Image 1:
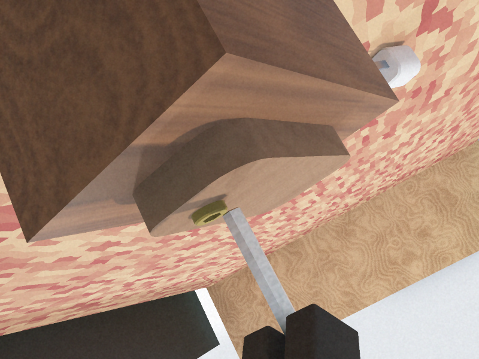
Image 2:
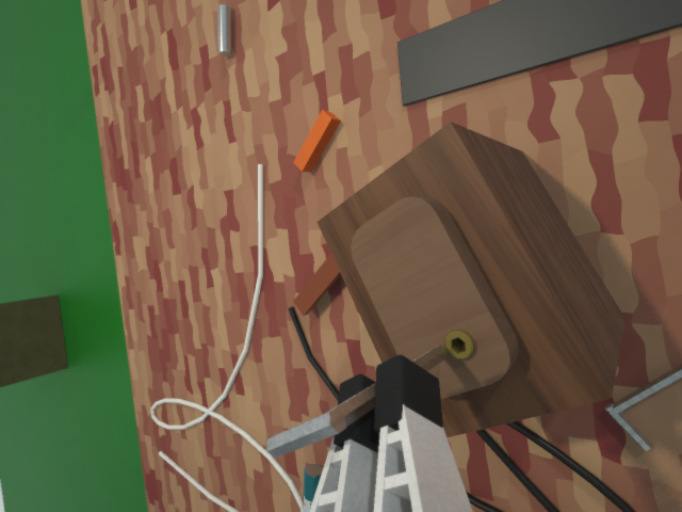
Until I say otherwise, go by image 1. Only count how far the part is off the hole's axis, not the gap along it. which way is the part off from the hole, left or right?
right

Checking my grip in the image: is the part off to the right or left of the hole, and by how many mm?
Right, 4.3 mm

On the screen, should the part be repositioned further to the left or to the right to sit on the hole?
It should be repositioned further to the left.

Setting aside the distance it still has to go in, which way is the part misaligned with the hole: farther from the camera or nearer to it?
Nearer

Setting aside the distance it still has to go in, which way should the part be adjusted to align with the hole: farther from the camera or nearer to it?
Farther
